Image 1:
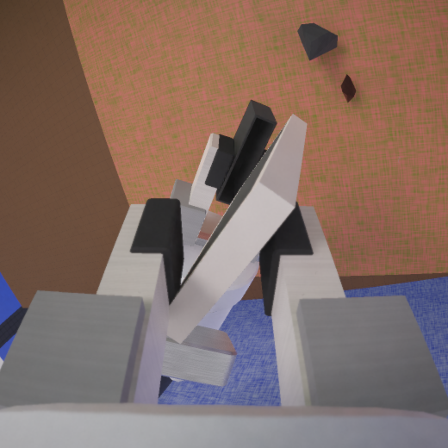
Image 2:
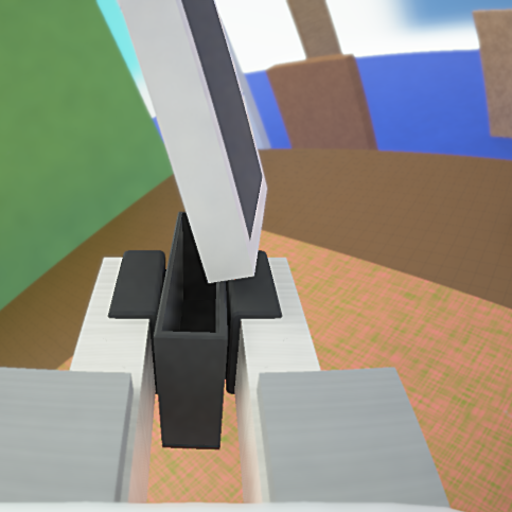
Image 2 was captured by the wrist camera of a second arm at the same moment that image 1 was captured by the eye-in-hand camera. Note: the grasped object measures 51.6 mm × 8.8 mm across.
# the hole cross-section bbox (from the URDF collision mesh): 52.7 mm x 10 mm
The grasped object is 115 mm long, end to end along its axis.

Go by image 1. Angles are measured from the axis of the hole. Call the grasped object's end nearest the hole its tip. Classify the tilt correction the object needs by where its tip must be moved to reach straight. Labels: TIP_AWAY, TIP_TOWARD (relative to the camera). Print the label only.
TIP_TOWARD
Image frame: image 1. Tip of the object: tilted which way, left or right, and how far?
12° to the right
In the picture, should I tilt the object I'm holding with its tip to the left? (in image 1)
Yes
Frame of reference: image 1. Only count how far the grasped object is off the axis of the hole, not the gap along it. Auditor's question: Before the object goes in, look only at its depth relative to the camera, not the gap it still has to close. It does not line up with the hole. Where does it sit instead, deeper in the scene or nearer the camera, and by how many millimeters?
Nearer the camera, 2 mm
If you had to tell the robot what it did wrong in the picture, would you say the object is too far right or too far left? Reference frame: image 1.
I'd say it's too far right.
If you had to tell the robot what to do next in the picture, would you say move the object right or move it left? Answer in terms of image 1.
I'd say move it left.
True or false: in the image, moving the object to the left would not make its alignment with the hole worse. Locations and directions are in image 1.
True
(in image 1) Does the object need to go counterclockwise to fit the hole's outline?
Yes
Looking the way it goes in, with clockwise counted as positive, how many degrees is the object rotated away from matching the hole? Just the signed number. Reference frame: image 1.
+9
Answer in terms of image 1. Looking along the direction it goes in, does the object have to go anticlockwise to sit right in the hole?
Yes
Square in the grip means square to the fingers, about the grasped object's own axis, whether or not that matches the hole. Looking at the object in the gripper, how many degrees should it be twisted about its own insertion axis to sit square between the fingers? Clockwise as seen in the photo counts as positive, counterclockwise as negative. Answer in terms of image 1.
-31°
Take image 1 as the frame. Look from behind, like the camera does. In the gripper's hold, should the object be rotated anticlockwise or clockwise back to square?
It should be rotated anticlockwise by 31 degrees.
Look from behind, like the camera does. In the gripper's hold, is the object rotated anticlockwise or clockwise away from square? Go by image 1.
It's rotated clockwise by 31 degrees.
